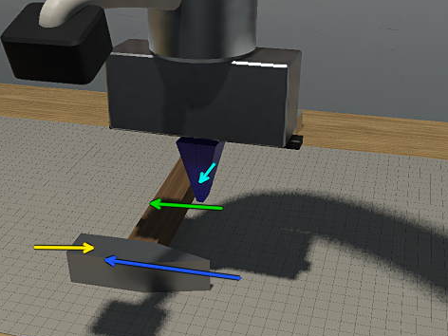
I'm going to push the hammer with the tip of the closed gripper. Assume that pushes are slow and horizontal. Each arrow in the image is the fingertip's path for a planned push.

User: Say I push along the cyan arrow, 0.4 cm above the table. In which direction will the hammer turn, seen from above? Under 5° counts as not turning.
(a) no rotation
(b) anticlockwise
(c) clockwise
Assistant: a
